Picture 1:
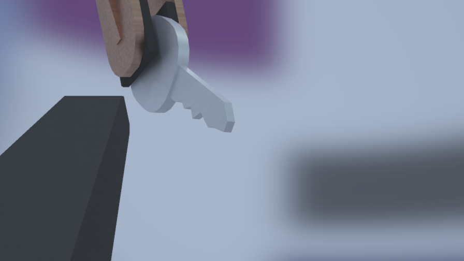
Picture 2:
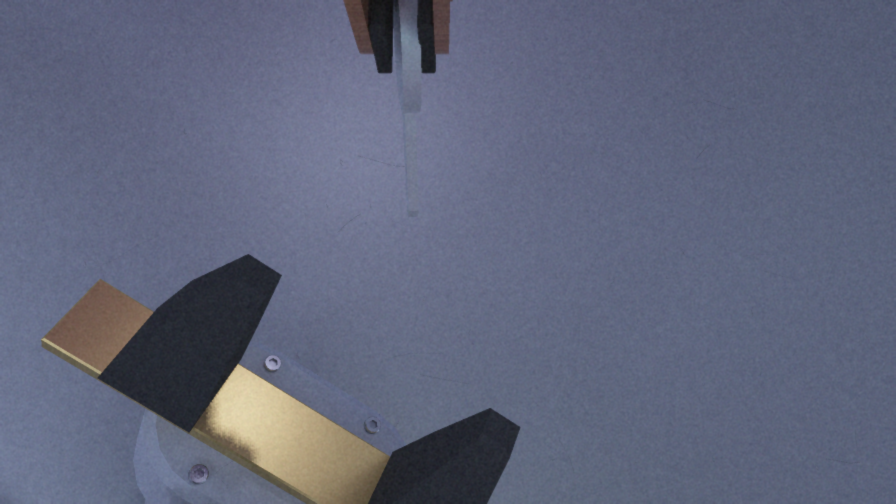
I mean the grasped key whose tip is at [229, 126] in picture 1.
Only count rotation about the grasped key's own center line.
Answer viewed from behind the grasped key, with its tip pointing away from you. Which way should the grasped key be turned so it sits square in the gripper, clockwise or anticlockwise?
Clockwise
